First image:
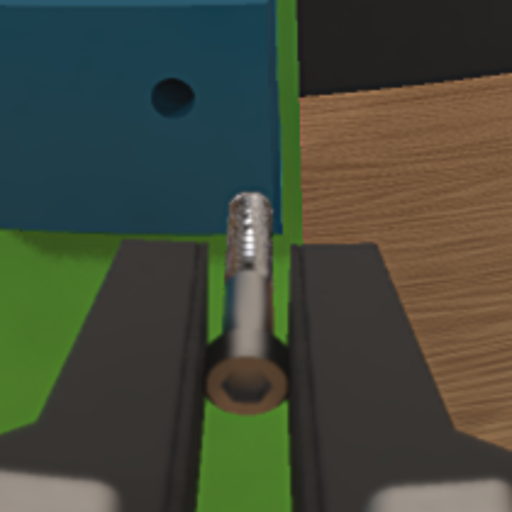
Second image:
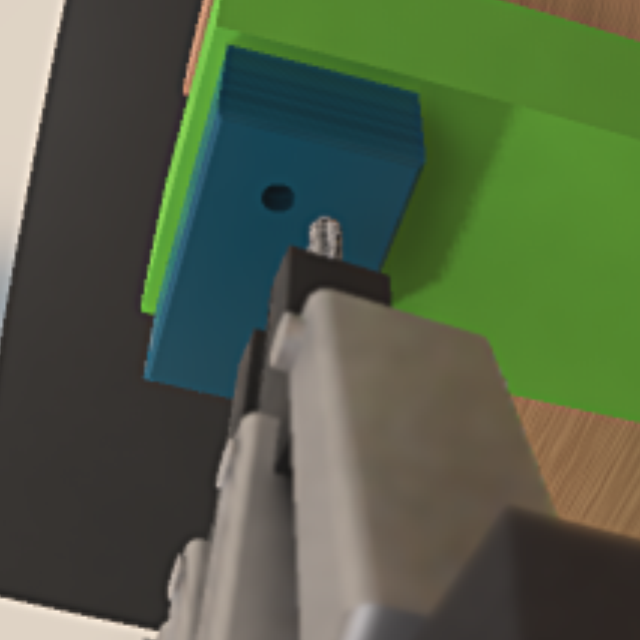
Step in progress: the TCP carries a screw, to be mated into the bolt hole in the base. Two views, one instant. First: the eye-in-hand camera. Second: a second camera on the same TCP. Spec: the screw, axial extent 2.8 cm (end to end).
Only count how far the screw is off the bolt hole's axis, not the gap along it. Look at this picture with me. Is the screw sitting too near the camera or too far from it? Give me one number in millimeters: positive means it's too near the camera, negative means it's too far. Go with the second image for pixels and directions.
+7.3 mm
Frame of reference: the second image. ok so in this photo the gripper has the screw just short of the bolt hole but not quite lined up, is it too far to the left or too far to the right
too far to the right
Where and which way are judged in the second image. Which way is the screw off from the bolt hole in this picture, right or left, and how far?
Right, 6.5 mm
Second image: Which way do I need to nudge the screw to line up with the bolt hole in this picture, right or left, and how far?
Left, 6.5 mm
